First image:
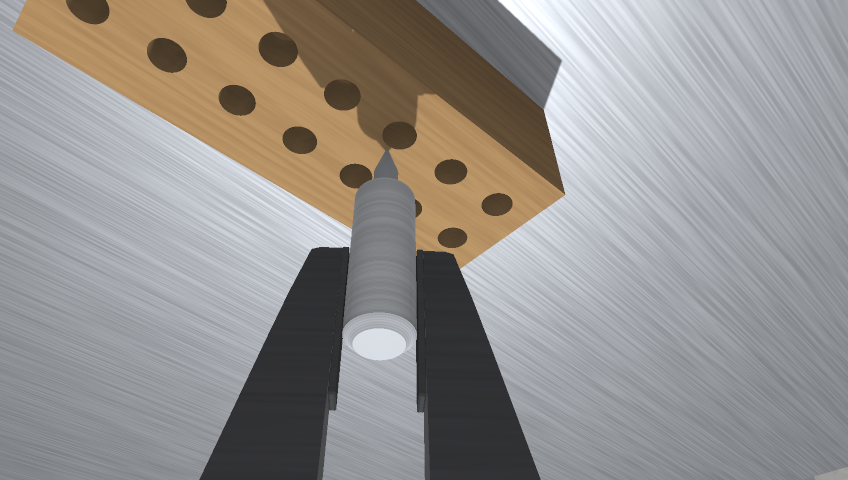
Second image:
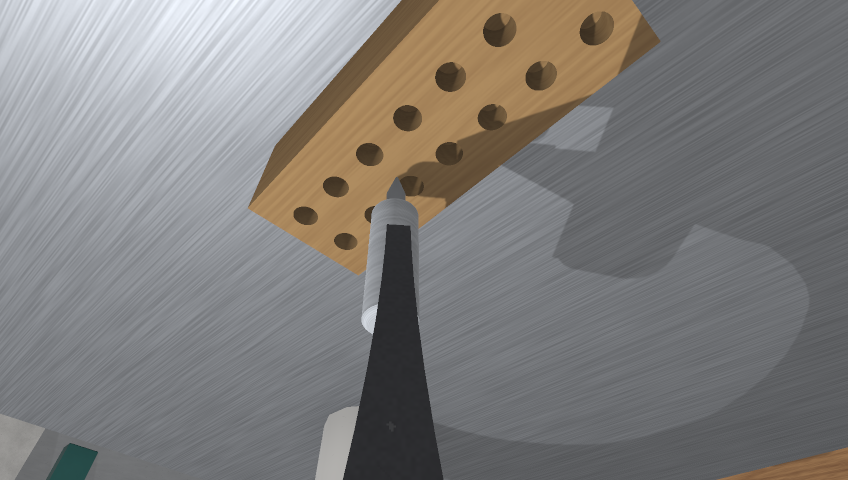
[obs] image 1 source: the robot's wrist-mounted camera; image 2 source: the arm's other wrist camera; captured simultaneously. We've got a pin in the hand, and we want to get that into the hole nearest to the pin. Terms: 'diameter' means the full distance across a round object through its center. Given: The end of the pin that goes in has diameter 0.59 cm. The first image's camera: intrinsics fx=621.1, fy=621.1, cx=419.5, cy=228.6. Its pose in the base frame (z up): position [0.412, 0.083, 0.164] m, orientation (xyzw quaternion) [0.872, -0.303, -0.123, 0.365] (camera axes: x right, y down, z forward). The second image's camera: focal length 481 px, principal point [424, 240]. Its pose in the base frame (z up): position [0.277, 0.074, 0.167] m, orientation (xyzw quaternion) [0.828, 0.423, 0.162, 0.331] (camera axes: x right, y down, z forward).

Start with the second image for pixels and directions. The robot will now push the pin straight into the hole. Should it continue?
Not yet. Move the pin 0.48 cm right and 0.30 cm away from the camera. Then push it straight in.
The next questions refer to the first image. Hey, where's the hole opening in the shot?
[399, 135]
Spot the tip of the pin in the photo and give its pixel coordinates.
[387, 151]
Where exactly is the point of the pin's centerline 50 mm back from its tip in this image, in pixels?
[380, 306]
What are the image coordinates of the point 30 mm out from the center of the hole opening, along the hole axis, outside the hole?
[397, 220]
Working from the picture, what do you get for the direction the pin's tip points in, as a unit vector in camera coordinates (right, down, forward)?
[-0.01, -0.69, 0.72]
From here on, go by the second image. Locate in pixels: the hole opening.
[410, 186]
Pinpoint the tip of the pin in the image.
[396, 178]
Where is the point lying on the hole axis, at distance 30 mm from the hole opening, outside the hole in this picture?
[407, 250]
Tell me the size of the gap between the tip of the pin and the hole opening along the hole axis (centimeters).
0.02 cm
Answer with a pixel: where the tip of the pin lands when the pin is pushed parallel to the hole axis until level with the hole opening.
[396, 177]
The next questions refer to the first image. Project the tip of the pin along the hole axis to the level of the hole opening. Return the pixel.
[387, 150]
